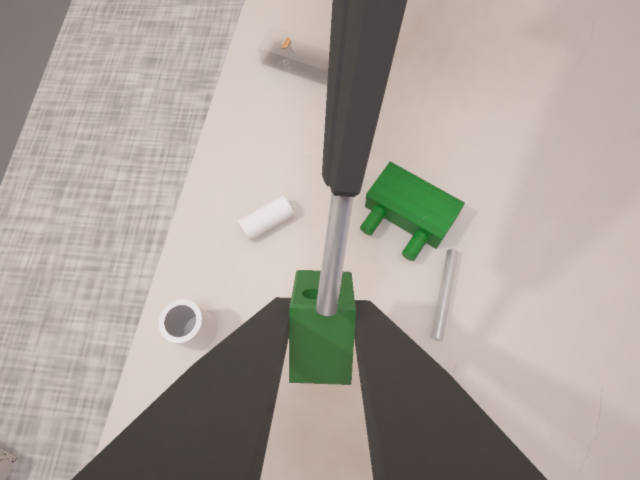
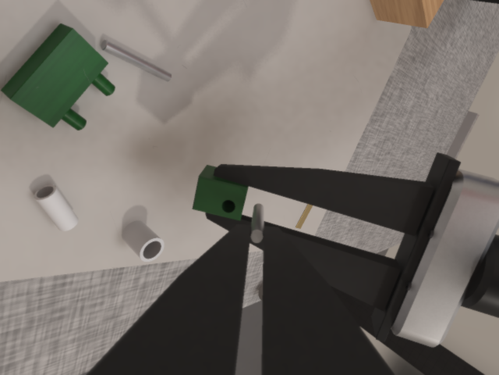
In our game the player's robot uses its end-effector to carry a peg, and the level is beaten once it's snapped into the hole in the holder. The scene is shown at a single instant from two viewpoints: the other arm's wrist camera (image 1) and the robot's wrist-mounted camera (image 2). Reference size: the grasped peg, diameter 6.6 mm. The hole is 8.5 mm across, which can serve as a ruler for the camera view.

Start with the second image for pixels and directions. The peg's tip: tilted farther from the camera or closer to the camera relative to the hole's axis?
Farther
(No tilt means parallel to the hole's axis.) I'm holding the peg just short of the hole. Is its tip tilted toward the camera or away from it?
Away from the camera.
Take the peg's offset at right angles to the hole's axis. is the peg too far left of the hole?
no
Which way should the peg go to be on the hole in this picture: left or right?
left
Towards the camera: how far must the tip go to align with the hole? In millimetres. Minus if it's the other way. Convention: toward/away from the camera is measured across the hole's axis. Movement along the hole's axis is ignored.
-4
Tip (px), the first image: [326, 311]
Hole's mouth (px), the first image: [313, 293]
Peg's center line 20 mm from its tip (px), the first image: [334, 252]
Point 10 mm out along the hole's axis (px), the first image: [314, 267]
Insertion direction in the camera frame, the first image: [-0.03, 0.94, 0.33]
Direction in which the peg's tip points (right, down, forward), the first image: [-0.12, 0.94, 0.32]
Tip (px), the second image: [258, 208]
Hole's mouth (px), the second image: [228, 206]
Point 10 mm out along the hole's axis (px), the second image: [226, 212]
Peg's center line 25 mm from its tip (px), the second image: [257, 220]
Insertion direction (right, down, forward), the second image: [0.05, -0.29, 0.96]
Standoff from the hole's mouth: 3 mm
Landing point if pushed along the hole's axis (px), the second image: [258, 206]
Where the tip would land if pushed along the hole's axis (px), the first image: [325, 319]
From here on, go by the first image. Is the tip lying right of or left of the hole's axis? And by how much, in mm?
4 mm right
